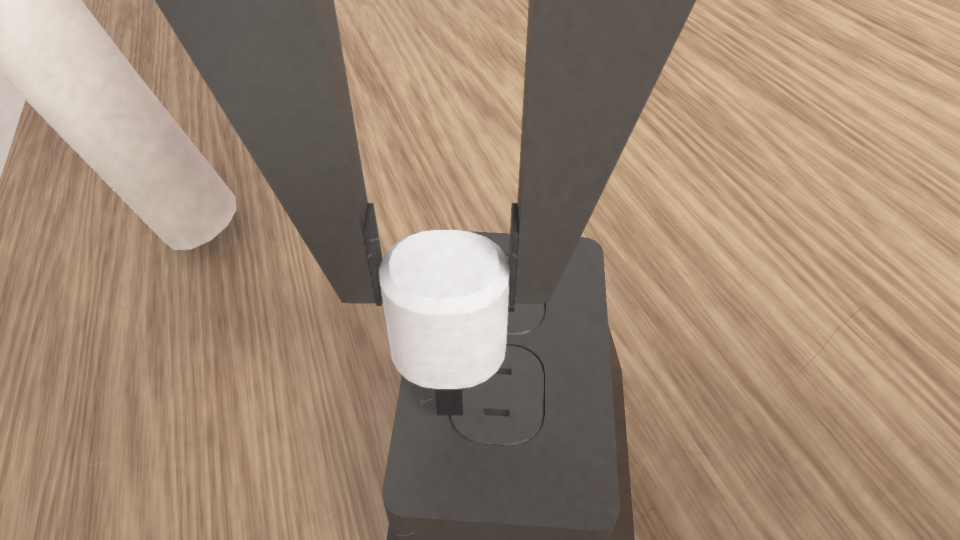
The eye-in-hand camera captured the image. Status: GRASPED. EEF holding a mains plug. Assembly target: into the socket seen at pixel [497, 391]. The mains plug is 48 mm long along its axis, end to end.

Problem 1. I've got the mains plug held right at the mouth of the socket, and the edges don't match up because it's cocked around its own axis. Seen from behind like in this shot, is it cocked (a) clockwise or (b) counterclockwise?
b
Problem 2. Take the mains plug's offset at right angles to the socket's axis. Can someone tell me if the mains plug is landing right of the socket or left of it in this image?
It's landing left of it.
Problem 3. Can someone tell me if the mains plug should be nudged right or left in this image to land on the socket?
It should be nudged right.
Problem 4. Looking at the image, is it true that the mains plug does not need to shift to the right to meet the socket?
No
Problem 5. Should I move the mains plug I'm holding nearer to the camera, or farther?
I should move it farther.
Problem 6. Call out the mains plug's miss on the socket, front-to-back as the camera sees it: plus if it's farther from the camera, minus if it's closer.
-5.0 mm
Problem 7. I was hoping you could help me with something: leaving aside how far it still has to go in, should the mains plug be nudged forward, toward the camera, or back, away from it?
back
